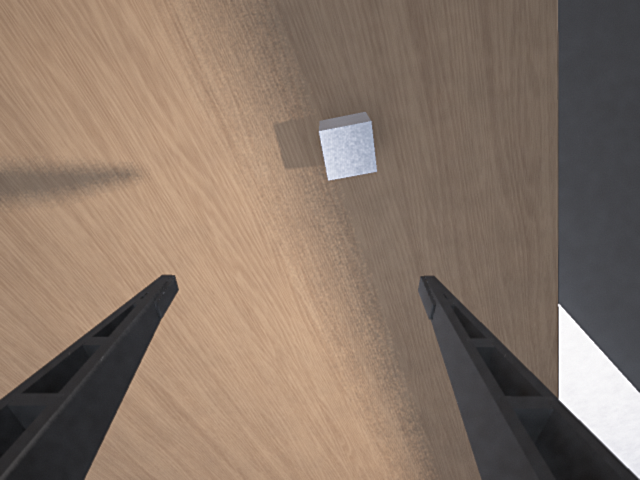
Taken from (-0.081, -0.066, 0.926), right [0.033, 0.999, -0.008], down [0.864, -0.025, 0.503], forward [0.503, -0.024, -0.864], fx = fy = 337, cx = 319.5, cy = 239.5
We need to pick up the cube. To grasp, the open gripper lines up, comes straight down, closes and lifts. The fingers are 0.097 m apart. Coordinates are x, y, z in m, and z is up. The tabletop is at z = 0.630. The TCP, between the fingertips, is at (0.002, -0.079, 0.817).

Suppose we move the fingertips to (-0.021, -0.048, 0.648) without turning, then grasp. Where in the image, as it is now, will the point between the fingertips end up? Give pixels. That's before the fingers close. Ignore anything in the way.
(347, 129)

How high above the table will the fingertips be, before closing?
0.018 m

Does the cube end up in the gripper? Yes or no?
Yes

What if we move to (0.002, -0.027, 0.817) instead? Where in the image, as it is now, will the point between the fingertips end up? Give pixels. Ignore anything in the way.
(428, 279)

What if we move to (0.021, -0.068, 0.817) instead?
(326, 318)
